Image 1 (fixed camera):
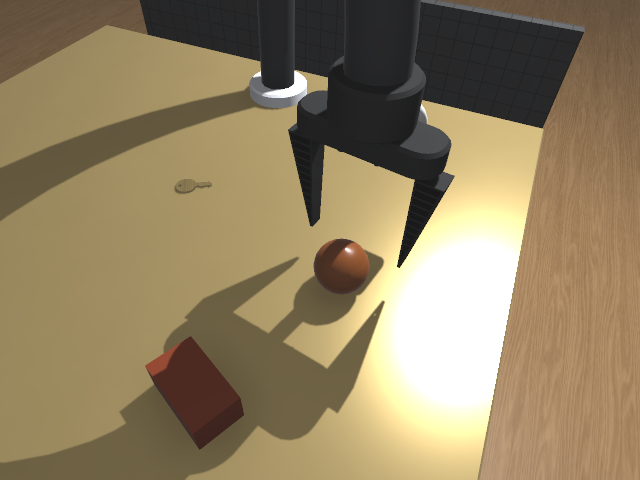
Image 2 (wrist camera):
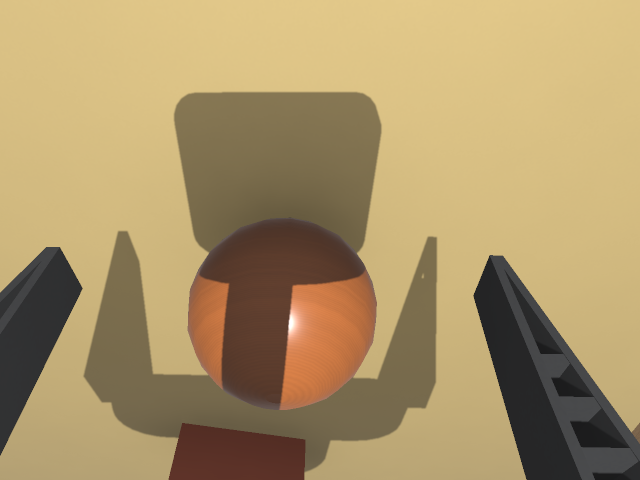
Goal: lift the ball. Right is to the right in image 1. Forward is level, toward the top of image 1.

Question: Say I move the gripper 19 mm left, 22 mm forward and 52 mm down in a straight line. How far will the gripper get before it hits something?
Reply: About 45 mm
